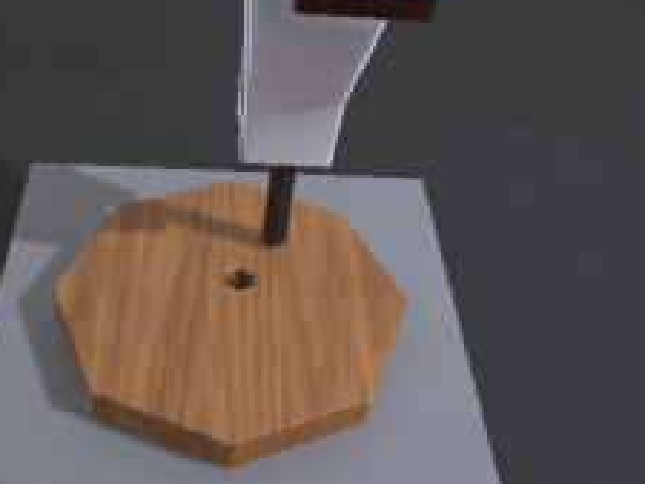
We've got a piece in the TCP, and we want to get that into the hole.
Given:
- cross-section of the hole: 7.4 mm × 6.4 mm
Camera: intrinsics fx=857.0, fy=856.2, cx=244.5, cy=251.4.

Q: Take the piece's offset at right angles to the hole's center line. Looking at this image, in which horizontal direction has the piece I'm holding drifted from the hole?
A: To the right.
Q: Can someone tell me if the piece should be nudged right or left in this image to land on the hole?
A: It should be nudged left.
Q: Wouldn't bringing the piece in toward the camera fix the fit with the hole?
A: Yes
